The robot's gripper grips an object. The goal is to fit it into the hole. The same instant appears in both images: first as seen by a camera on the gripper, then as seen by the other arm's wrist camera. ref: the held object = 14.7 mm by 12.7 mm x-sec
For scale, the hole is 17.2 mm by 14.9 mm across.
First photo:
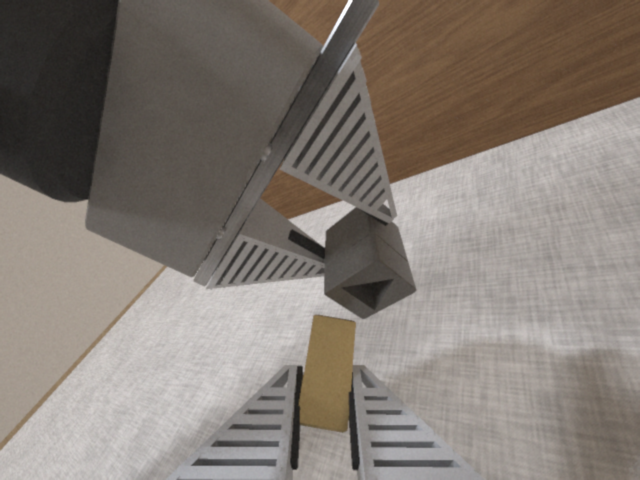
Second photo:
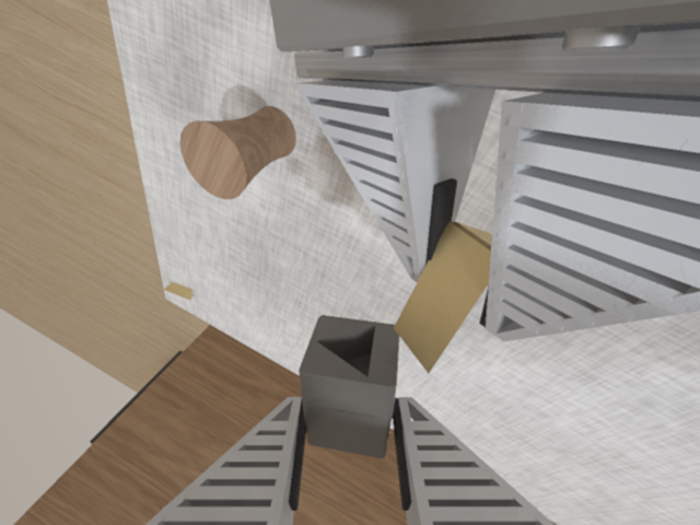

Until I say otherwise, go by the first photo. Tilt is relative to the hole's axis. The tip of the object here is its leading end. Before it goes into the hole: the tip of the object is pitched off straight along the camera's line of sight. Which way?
Toward the lens

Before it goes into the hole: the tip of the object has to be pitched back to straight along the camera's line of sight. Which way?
Away from the lens

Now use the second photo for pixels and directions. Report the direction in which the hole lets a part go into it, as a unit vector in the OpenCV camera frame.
[-0.01, 0.83, 0.55]

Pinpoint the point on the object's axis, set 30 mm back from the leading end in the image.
(483, 247)

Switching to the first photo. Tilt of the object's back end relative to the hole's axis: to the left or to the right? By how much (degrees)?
Left, 8°

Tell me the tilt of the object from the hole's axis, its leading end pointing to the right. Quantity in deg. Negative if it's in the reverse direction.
8

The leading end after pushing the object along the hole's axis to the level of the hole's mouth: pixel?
(333, 314)

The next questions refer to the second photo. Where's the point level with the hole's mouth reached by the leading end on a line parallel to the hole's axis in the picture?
(419, 355)

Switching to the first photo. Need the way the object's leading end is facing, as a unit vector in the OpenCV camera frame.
[0.15, -0.83, 0.53]

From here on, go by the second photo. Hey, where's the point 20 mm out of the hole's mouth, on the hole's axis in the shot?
(354, 285)

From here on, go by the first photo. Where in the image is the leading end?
(333, 320)

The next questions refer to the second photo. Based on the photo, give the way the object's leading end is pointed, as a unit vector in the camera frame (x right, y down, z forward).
[-0.32, 0.82, 0.47]

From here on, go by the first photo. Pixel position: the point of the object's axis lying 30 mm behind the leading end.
(321, 419)

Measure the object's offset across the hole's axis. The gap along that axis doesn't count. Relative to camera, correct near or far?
Near

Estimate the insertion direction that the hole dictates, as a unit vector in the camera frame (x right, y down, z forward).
[0.03, -0.65, 0.76]

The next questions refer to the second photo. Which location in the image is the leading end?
(421, 348)

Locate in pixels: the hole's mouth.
(353, 346)

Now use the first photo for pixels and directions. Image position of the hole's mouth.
(369, 292)

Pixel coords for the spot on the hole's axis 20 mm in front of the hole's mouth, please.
(376, 350)

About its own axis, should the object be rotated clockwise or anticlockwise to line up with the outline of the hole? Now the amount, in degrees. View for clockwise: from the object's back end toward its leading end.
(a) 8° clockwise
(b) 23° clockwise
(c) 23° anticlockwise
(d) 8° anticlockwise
c
